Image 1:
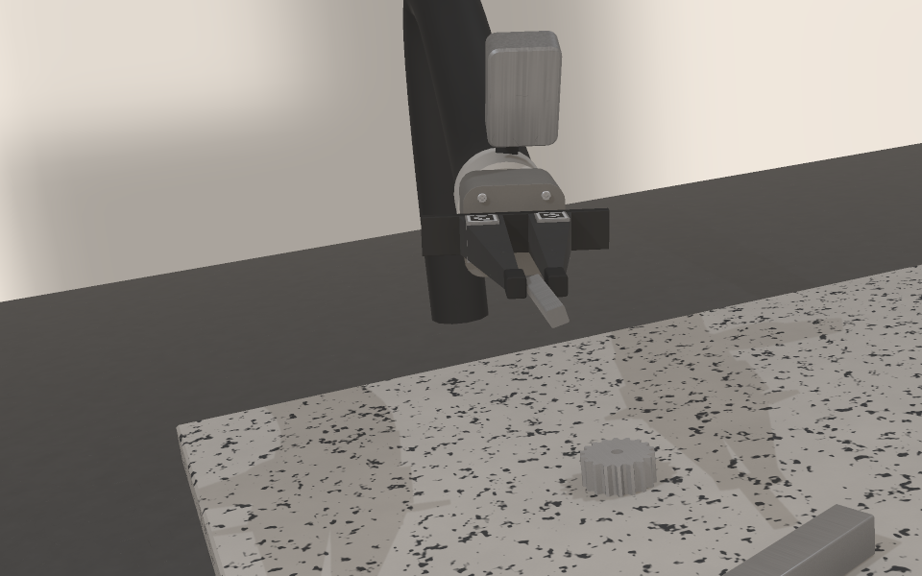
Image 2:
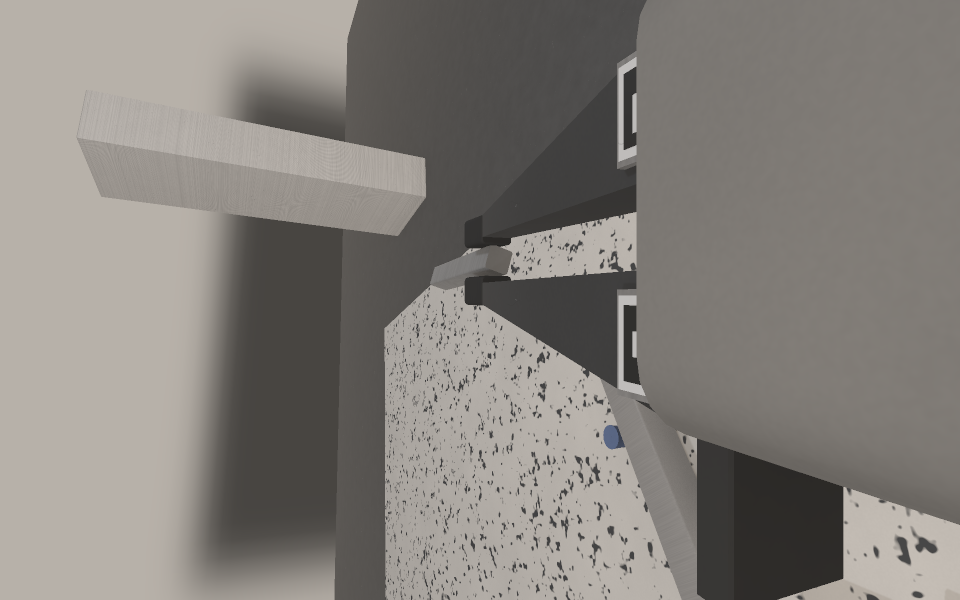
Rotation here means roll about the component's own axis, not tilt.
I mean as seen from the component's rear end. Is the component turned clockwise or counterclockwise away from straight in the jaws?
Clockwise

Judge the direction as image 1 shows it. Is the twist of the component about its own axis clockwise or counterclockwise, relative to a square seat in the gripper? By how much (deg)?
Counterclockwise, 18 degrees

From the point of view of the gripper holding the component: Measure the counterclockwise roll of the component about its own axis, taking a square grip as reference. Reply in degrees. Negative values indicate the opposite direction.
-18
